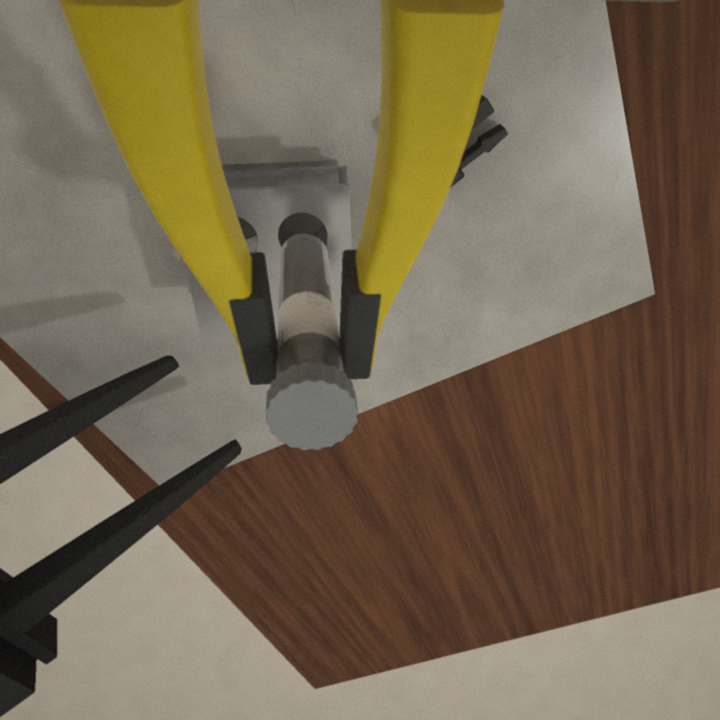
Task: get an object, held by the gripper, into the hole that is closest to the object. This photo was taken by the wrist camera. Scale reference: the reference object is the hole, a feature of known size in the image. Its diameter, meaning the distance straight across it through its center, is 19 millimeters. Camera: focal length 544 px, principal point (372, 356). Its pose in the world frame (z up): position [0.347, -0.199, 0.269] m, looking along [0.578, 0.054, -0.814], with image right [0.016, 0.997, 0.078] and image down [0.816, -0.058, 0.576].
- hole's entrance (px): (302, 236)
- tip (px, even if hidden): (304, 254)
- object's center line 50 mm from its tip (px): (307, 325)
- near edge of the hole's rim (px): (304, 212)
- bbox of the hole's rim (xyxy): [277, 212, 327, 259]
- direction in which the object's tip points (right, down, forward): [-0.12, -0.57, 0.81]
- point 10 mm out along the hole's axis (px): (302, 247)
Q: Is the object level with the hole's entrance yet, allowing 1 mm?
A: no
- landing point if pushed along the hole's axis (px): (304, 246)
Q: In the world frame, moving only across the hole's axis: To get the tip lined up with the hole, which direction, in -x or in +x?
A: -x
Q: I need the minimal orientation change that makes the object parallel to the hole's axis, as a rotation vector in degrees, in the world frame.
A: [3, 0, 0]
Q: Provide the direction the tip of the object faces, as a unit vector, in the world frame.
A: [0.00, -0.05, -1.00]
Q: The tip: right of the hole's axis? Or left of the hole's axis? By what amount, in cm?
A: right, 0.09 cm
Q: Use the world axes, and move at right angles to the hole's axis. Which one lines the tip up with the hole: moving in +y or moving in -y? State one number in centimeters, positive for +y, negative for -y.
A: -0.03
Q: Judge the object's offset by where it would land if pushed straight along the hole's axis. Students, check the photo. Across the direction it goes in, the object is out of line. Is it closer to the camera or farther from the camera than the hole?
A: Farther
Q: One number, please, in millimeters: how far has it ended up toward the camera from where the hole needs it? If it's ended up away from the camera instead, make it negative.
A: -3.8 mm
